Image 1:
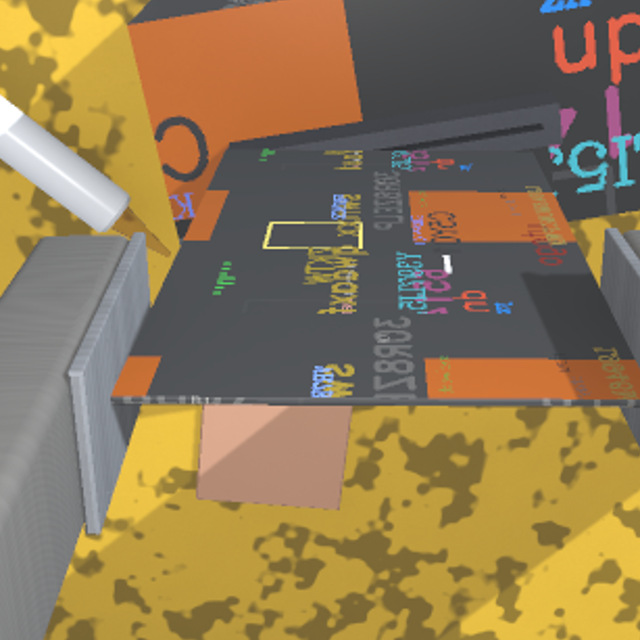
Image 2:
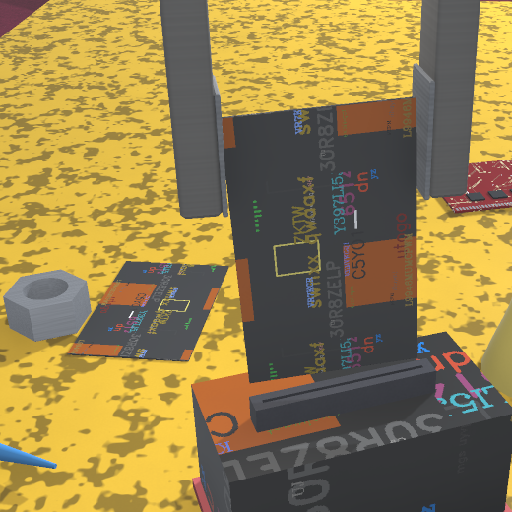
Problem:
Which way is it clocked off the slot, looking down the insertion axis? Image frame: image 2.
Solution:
Clockwise
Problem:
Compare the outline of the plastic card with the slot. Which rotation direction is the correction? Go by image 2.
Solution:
Counterclockwise
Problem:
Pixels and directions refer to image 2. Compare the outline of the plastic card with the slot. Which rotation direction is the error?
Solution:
Clockwise
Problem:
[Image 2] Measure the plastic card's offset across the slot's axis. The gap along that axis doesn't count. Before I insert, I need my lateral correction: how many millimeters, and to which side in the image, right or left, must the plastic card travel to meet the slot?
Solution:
3.3 mm, right
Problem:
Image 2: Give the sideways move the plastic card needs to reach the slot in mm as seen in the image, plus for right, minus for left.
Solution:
+3.3 mm
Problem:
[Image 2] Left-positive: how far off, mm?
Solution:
3.3 mm
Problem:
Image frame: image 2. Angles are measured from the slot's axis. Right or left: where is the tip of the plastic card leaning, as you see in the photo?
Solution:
right
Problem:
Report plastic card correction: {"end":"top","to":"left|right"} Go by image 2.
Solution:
{"end":"top","to":"right"}
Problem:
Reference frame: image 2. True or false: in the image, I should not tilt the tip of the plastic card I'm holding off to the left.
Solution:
False
